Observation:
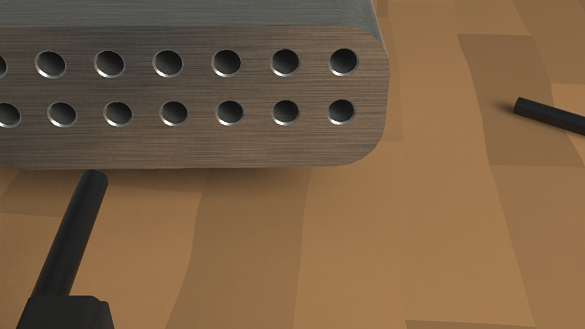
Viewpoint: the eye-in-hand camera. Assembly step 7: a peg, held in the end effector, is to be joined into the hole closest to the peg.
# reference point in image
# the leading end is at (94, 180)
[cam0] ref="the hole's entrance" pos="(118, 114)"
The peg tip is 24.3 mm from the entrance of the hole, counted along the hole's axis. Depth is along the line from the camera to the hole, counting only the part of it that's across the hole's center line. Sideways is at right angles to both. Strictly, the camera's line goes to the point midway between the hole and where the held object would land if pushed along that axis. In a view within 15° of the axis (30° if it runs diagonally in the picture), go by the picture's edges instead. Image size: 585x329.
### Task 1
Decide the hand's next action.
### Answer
It's lined up and straight, so guide it straight in.
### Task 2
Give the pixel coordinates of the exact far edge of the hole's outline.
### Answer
(114, 124)
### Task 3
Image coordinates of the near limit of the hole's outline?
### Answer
(121, 103)
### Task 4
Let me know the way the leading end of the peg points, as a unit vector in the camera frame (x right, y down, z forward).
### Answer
[0.00, -0.59, 0.81]
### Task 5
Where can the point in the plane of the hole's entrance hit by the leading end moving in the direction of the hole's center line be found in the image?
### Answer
(118, 114)
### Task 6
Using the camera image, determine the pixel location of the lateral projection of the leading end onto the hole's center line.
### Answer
(94, 180)
